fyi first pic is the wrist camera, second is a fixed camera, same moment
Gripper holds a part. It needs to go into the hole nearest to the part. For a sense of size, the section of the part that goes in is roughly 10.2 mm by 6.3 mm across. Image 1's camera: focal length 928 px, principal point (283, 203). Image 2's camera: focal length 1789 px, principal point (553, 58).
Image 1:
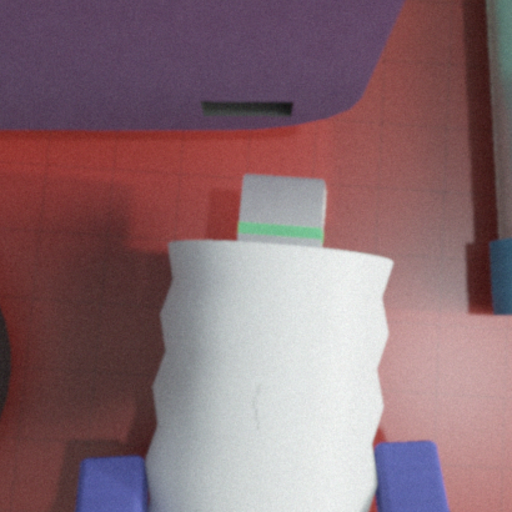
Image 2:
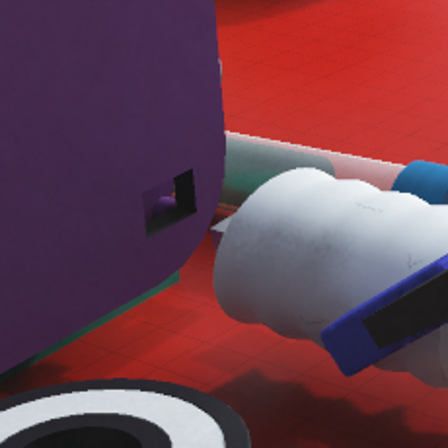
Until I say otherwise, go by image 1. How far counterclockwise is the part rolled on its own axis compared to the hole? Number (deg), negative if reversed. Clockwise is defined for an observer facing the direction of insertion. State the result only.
6

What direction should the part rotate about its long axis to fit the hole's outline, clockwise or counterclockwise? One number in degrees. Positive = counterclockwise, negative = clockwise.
-6

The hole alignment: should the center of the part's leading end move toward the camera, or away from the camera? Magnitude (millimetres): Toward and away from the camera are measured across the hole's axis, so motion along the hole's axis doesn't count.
toward, 5 mm

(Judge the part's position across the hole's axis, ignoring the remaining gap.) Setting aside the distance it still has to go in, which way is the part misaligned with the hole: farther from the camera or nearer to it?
Farther

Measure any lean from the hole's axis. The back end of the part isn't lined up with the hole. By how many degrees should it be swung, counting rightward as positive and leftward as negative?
+5°

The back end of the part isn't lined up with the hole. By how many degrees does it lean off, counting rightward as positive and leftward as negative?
-5°

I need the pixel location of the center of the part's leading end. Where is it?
(286, 180)

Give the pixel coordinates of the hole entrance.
(247, 109)

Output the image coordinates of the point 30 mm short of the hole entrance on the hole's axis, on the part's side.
(246, 354)

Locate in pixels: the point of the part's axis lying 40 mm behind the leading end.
(258, 502)

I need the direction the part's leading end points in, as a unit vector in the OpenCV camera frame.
[0.09, -0.99, 0.15]

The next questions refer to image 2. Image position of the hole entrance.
(170, 202)

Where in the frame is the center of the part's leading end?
(236, 231)

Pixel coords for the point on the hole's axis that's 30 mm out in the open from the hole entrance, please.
(331, 239)

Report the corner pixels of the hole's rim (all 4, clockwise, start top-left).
(142, 192), (192, 167), (196, 212), (146, 238)

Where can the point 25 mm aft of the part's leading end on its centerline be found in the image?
(361, 269)

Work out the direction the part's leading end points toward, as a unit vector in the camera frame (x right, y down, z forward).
[-0.82, -0.16, 0.55]

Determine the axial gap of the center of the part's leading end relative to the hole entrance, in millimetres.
8 mm

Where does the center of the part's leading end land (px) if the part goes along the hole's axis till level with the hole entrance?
(194, 222)

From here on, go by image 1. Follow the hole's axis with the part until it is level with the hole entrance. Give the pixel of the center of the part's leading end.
(285, 119)

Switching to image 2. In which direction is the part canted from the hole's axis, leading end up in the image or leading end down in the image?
up

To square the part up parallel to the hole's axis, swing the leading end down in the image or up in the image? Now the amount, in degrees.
down, 3 degrees
